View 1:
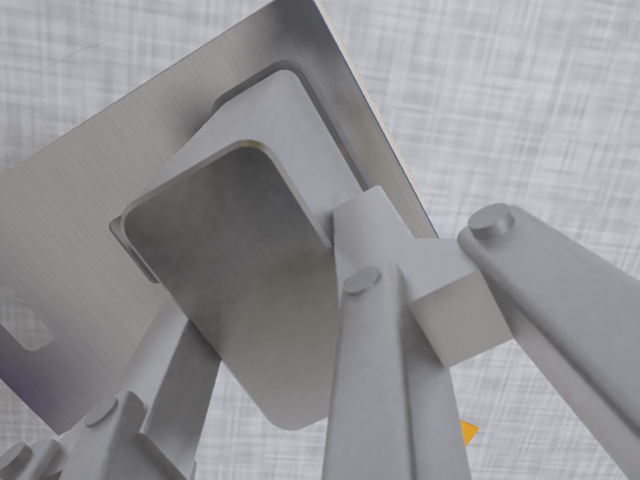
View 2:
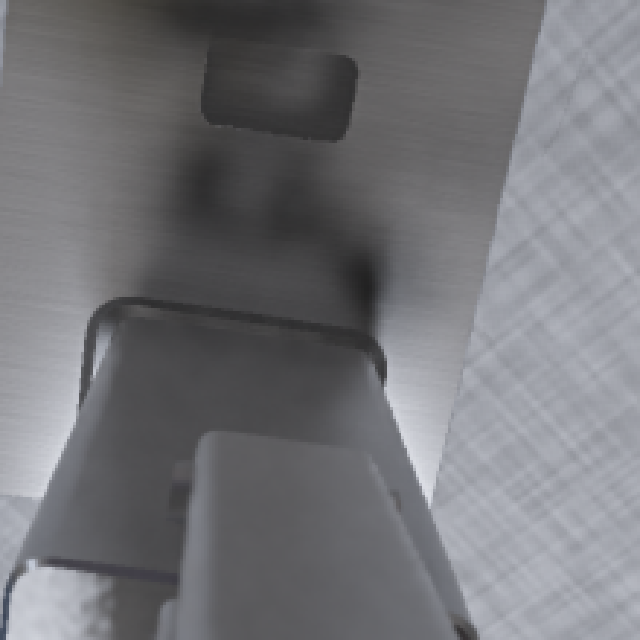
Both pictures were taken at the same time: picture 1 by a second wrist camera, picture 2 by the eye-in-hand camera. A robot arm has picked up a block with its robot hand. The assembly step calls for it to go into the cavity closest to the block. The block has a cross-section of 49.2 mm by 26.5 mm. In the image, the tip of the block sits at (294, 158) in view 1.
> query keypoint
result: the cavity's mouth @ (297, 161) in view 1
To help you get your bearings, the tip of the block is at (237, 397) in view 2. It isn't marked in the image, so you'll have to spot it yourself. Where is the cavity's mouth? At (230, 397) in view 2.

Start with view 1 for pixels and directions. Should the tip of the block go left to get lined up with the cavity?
No
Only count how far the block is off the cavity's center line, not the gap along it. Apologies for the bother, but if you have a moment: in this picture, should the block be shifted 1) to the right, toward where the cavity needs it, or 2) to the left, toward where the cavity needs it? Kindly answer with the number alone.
1
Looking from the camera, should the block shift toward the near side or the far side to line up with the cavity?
Far side
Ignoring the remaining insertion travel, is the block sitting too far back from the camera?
No.
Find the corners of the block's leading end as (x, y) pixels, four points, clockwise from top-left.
(217, 110), (289, 67), (366, 203), (299, 238)
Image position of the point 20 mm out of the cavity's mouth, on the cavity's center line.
(295, 181)
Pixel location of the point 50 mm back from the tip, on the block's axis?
(285, 218)
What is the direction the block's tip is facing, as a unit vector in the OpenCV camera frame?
[0.00, -0.40, 0.91]
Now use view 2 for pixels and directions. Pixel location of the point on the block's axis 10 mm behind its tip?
(236, 417)
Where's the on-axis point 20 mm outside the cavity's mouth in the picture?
(228, 440)
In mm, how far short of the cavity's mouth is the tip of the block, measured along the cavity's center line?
0.2 mm
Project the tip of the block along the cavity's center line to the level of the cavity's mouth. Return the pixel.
(237, 397)
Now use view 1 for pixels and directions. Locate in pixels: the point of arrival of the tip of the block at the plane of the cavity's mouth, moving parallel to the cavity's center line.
(294, 158)
